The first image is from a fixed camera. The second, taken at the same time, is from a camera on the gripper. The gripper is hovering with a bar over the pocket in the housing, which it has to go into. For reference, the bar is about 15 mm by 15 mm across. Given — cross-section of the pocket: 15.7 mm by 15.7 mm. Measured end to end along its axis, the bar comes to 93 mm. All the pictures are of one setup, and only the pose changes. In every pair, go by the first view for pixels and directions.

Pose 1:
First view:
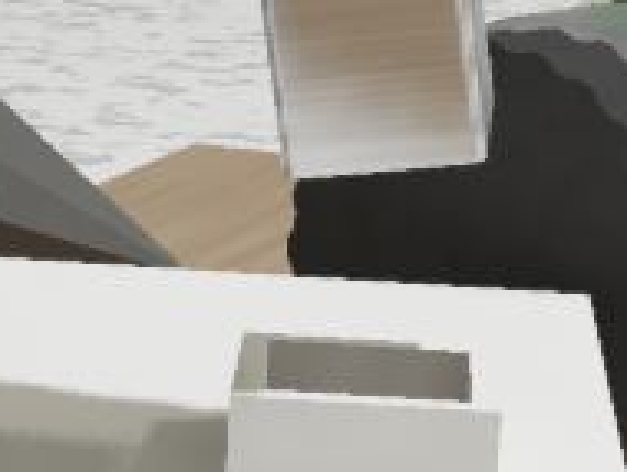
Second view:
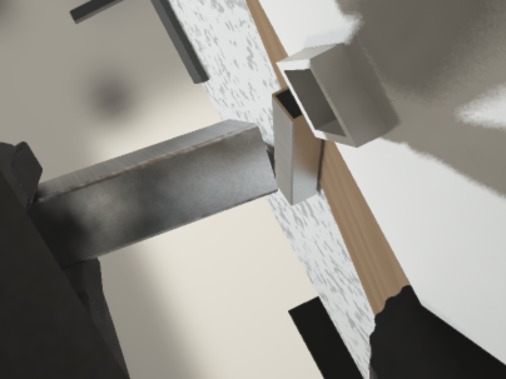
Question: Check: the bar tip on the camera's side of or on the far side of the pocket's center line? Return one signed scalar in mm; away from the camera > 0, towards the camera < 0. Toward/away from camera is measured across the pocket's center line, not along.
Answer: 4

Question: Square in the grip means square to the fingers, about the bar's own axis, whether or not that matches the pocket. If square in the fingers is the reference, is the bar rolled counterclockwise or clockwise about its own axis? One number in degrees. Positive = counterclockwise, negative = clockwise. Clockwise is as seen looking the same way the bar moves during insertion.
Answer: -2

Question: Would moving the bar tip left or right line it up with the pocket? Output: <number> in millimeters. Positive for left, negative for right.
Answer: 1

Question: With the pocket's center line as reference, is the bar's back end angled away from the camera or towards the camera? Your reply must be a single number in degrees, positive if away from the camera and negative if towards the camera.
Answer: -9

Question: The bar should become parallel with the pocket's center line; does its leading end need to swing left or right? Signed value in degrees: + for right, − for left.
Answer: -10
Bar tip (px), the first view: (390, 136)
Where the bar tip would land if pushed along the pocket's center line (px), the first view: (377, 357)

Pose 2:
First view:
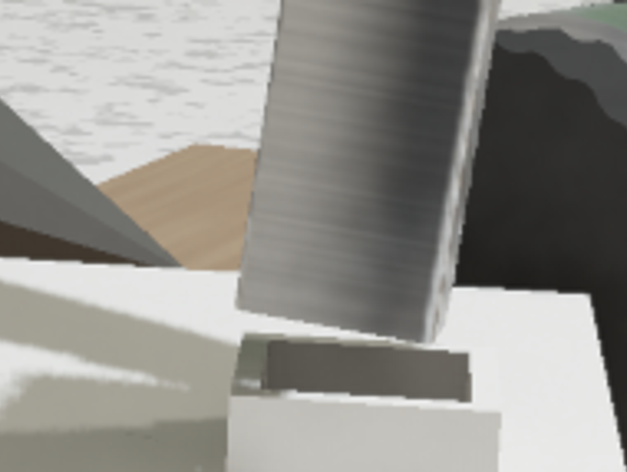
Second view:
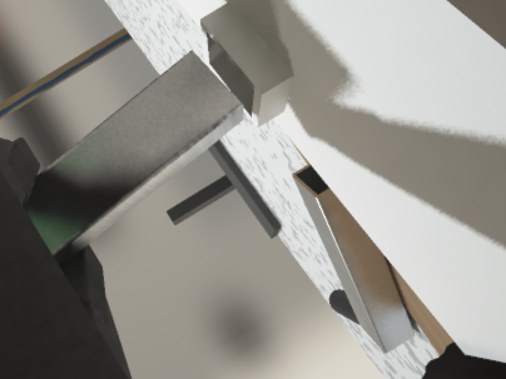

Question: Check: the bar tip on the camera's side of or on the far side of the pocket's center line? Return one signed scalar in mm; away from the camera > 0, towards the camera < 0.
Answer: 1

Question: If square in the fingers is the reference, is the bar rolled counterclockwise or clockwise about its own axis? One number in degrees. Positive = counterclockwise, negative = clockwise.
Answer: 25

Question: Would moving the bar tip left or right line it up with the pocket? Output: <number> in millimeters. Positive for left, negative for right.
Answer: -2

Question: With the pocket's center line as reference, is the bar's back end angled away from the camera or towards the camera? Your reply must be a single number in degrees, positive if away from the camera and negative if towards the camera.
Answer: 6

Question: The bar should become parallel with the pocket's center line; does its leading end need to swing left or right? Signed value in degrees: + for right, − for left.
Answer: 6
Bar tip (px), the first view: (342, 316)
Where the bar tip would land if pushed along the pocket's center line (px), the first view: (339, 364)

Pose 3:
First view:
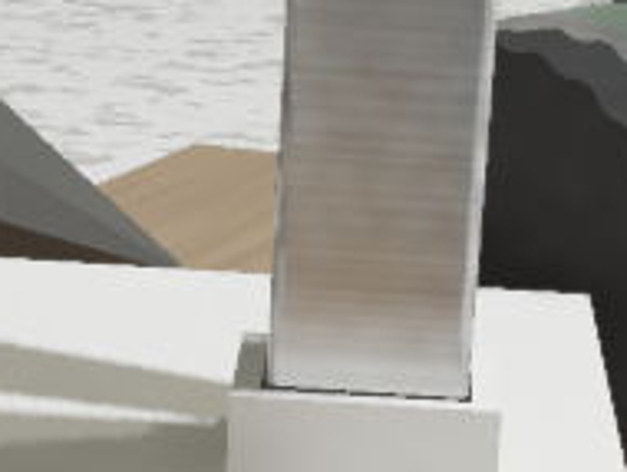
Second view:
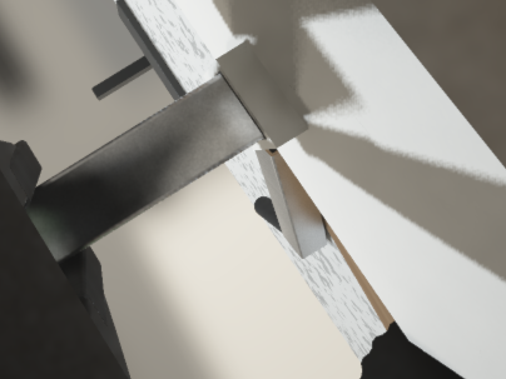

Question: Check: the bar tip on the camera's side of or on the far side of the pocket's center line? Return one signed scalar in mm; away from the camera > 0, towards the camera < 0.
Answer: 0

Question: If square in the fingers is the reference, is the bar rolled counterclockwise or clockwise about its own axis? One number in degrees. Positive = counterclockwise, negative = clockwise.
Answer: 13

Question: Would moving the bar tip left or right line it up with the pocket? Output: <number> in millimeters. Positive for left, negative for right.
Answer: 0

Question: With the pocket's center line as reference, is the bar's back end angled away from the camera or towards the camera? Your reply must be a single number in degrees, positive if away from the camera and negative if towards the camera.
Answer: 0

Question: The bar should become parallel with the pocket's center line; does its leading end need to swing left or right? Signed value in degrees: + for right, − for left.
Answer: 0
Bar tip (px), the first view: (368, 367)
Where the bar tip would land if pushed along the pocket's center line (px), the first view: (368, 370)

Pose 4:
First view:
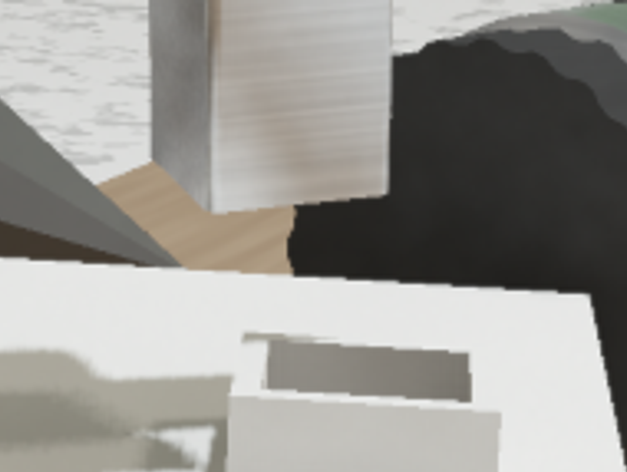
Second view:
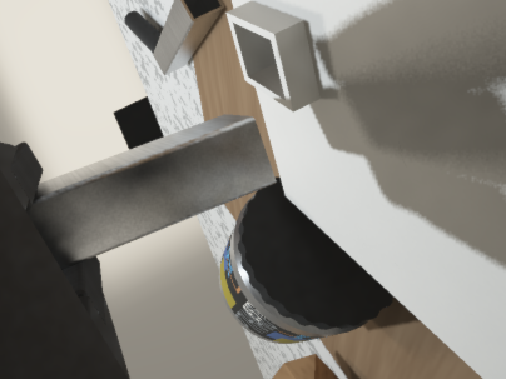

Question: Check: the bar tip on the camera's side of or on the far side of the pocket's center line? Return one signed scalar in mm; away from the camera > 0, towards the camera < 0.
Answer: 14

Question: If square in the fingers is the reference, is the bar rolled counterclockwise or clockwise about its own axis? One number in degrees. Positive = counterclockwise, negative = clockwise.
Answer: -1

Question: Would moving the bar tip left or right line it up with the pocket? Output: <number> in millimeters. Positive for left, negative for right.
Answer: -8

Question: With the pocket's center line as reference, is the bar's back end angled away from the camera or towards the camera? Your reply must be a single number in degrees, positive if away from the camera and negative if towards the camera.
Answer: -8

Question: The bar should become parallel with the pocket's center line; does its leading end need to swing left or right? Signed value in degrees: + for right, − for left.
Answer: -2
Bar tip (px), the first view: (268, 173)
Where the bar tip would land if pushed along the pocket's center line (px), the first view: (261, 320)
